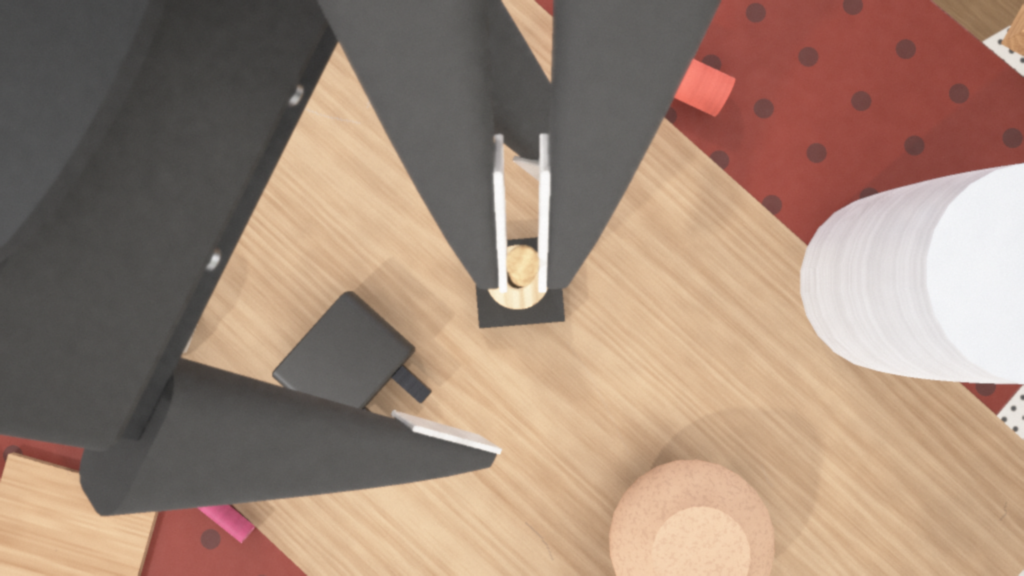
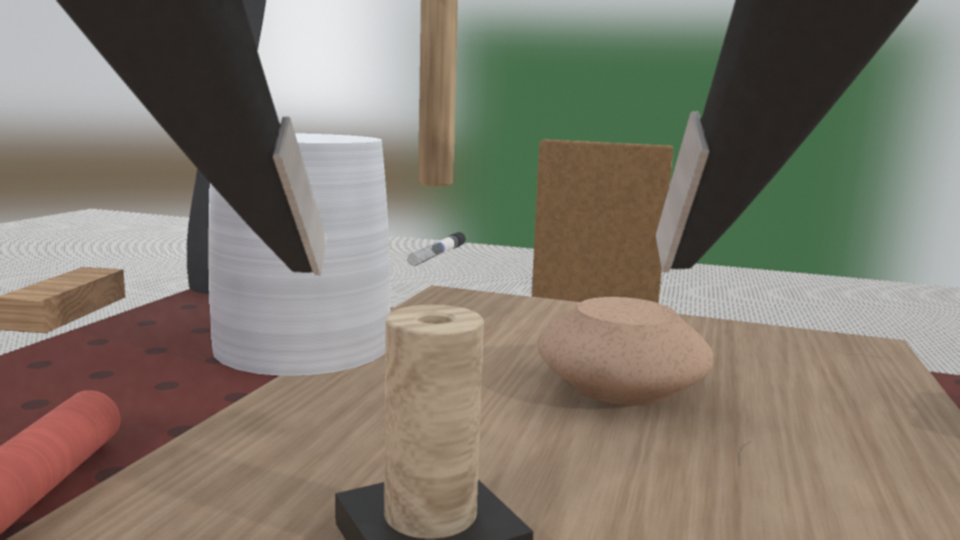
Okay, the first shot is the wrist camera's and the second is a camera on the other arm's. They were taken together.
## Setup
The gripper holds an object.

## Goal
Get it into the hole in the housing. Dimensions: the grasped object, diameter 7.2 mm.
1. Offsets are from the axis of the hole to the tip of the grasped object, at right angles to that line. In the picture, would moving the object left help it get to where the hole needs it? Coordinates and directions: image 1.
Yes
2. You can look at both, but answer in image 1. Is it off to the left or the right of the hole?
right
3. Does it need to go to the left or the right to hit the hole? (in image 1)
left
